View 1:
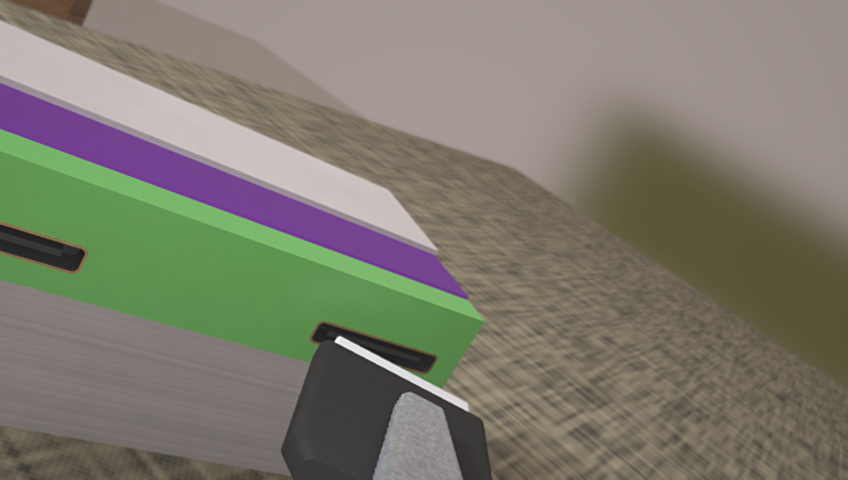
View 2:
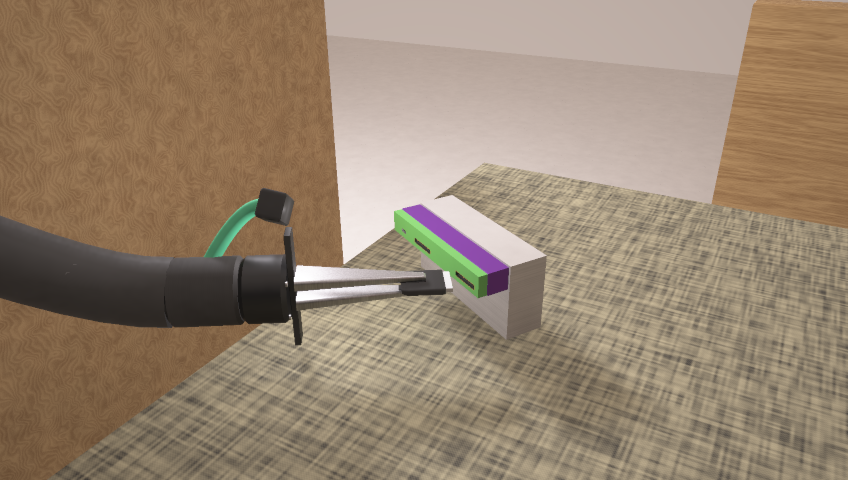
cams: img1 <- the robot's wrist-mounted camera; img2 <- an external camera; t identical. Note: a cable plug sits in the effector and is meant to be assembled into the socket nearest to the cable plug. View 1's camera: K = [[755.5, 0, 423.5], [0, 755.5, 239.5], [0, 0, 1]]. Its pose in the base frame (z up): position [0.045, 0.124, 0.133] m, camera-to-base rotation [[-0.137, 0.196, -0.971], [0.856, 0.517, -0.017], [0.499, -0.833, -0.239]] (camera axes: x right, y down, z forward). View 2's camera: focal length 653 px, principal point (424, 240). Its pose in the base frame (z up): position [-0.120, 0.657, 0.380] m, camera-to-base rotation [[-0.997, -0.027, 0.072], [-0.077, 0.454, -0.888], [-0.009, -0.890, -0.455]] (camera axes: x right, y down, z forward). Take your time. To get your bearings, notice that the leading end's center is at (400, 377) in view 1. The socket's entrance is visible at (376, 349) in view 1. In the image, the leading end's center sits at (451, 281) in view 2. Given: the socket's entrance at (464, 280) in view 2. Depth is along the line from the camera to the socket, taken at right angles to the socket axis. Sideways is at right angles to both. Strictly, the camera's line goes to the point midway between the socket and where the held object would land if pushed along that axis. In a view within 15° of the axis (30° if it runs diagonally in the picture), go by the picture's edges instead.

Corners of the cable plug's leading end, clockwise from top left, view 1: (338, 334), (469, 403), (459, 419), (328, 351)
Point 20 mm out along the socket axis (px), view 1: (407, 404)
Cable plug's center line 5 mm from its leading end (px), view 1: (399, 388)
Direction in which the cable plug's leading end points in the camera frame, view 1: [0.00, -0.26, 0.96]
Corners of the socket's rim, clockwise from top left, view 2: (455, 270), (474, 285), (474, 290), (455, 275)
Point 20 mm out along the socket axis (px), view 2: (446, 285)
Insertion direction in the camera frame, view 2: [0.87, -0.23, 0.44]
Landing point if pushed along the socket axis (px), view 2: (464, 277)
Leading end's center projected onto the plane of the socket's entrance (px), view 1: (378, 338)

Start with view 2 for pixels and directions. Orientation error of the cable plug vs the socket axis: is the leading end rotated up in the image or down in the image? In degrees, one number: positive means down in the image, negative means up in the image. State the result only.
15

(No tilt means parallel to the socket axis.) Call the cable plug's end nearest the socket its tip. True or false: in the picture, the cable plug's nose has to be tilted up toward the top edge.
True

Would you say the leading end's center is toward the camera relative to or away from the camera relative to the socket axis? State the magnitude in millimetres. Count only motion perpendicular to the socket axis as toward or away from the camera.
Toward, 1 mm

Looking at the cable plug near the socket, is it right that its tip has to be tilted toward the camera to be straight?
No

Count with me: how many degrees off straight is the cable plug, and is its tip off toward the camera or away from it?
21 degrees, toward the camera.
